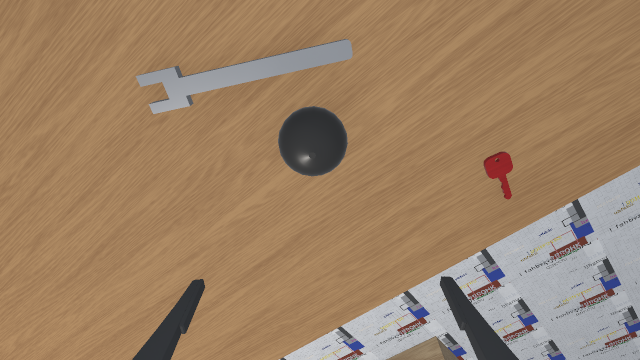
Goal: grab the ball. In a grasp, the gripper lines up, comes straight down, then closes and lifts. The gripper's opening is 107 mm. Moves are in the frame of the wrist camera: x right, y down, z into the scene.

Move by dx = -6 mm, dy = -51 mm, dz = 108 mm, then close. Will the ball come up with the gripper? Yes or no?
No
